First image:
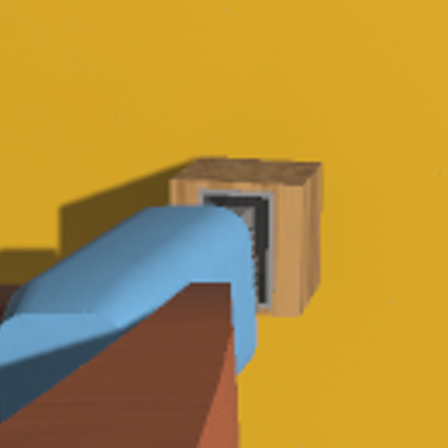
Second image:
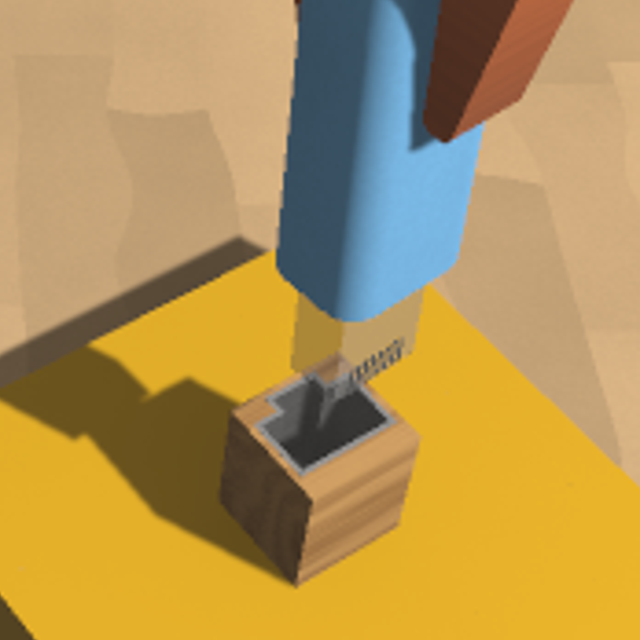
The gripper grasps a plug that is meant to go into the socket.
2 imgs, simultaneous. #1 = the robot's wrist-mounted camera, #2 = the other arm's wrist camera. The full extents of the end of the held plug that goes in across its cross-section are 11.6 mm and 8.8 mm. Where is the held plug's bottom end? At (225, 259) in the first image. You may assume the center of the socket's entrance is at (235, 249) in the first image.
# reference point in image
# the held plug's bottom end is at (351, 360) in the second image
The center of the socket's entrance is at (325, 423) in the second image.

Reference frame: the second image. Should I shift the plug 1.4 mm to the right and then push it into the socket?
Not yet. That move goes the wrong way. Tilt the plug's tail end 2.0 degrees to the right, pivoting on its tip. Turn it 4.0 degrees clockwise, as seen from its tail end. Shift the plug 1.4 mm to the left. Then slide it straight in.
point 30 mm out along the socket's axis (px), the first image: (181, 309)
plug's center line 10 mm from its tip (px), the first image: (203, 279)
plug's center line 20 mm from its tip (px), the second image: (371, 225)
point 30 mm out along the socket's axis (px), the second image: (361, 237)
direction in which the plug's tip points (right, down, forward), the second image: [-0.04, 0.64, 0.76]
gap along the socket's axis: 11.1 mm
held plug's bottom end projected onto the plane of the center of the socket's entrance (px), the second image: (338, 424)
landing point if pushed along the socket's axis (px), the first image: (243, 239)
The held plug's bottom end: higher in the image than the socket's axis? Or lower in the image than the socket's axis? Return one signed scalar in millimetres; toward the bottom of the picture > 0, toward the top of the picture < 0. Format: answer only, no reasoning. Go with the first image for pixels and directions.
-1.1
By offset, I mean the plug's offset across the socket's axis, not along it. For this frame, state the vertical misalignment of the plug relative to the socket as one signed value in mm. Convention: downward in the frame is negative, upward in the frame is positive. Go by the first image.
+1.1 mm
